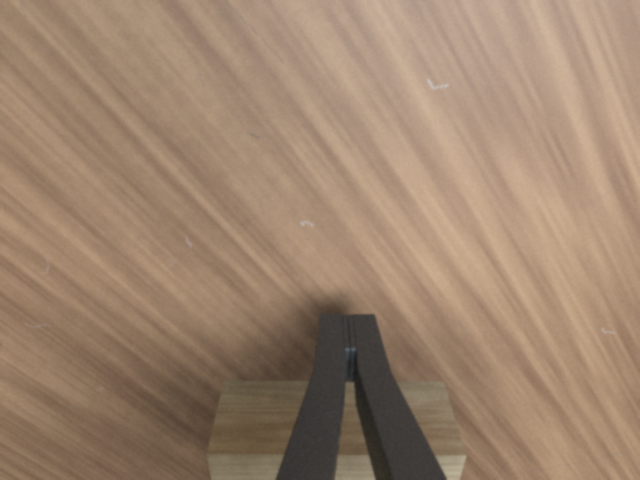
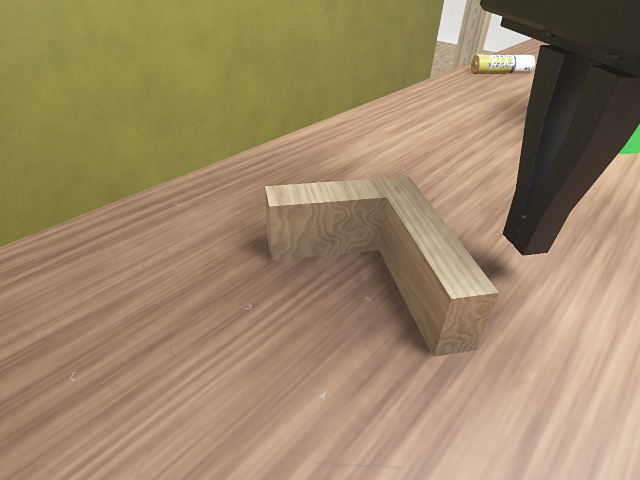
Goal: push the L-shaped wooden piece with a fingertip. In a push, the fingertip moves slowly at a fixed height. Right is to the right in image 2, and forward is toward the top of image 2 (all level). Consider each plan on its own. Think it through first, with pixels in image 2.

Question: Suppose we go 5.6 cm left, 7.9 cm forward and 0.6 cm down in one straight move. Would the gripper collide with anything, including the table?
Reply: Path of the gripper's tip: [524, 243] to [386, 172]
Height above the table: 1.8 cm to 1.3 cm
Nothing is in the way.
Answer: No.

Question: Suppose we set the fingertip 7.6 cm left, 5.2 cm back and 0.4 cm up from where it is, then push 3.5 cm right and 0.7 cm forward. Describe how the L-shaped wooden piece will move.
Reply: Center of mass: [380, 239]
Path: [382, 313] to [469, 302]
Looking along the push, its line passes 5.2 cm right of the center of mass.
Pushing on the right turns it counterclockwise.
Answer: It slides, and turns counterclockwise by about 15° (seen from above).
